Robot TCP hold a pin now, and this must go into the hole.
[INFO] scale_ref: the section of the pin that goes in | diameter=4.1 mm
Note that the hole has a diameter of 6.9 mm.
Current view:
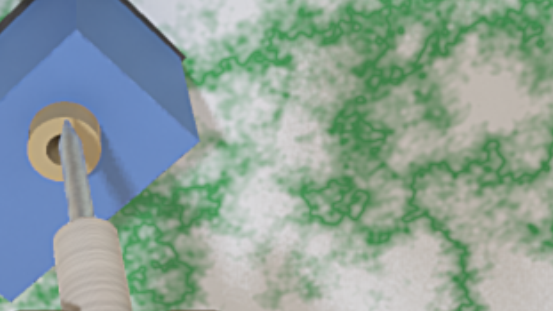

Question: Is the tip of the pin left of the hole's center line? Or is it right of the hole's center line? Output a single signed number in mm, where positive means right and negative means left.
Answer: 0
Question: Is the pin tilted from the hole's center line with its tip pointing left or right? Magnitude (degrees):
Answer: 8° left
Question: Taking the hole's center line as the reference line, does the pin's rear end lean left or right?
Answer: Right
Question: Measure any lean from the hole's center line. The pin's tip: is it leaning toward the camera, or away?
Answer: toward
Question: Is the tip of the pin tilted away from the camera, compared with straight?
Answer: No
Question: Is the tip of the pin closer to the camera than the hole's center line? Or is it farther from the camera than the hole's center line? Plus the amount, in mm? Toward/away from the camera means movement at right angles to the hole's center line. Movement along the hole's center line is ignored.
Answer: 9 mm closer
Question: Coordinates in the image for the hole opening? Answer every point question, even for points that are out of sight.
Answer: (64, 150)
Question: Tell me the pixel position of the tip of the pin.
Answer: (66, 120)
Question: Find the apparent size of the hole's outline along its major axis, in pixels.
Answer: 37
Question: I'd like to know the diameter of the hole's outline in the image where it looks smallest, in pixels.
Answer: 32
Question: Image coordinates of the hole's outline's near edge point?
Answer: (64, 133)
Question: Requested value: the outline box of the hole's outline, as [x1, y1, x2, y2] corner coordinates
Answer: [45, 134, 82, 165]
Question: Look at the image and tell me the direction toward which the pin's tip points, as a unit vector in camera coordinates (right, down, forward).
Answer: [-0.15, -0.63, 0.76]
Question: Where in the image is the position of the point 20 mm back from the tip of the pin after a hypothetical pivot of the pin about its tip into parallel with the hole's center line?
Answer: (64, 179)
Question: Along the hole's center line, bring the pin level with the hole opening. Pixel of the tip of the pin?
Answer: (66, 107)
